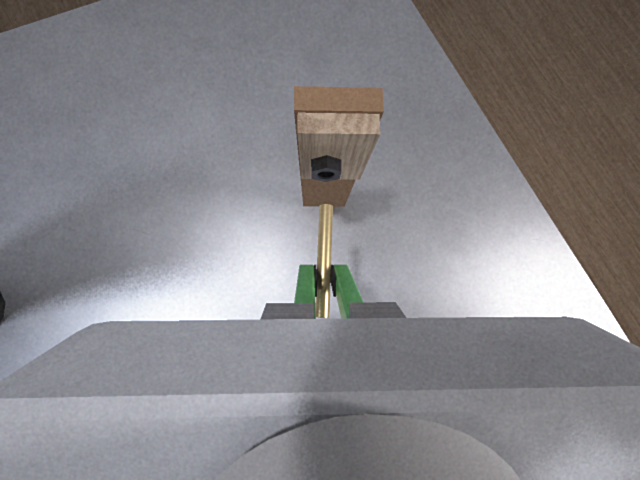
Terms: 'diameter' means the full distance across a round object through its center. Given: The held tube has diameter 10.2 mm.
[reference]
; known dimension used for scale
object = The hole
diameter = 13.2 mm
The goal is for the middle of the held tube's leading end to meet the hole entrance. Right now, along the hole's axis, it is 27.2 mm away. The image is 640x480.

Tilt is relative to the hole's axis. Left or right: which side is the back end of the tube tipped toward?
Left

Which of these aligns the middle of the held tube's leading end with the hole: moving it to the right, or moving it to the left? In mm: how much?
0 mm
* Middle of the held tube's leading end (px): [326, 206]
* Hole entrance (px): [325, 175]
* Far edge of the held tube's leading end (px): [326, 208]
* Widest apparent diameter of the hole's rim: 17 px
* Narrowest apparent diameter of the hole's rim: 7 px
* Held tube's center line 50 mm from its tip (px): [323, 273]
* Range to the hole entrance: 21.3 cm
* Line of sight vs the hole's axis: 66°
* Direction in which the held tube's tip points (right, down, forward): [0.04, -0.98, 0.21]
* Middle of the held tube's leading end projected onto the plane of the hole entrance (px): [325, 172]
